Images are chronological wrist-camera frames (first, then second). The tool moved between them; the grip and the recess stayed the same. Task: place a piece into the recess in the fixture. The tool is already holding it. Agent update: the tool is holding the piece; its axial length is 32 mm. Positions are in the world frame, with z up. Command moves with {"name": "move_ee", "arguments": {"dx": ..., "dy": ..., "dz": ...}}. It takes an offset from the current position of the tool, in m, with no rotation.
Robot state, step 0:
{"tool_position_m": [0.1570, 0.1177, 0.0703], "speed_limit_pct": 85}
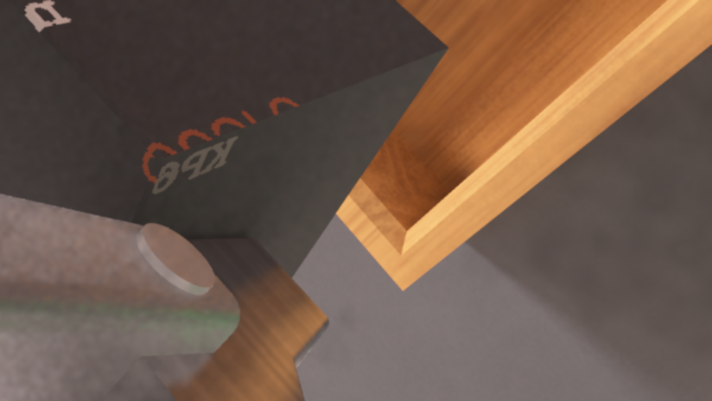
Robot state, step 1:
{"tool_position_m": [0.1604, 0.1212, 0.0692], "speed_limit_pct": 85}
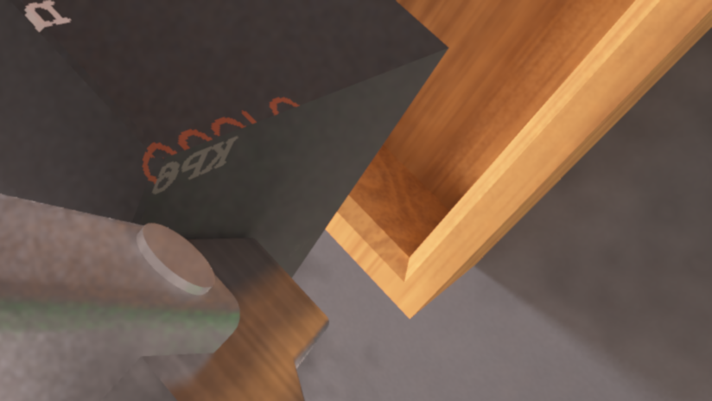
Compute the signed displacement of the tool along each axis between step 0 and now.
[0.0034, 0.0035, -0.0011]
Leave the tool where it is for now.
{"name": "move_ee", "arguments": {"dx": 0.0000, "dy": 0.0000, "dz": 0.0000}}
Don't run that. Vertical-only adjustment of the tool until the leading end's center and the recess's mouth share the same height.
{"name": "move_ee", "arguments": {"dx": 0.0000, "dy": 0.0000, "dz": -0.0206}}
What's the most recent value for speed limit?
85%
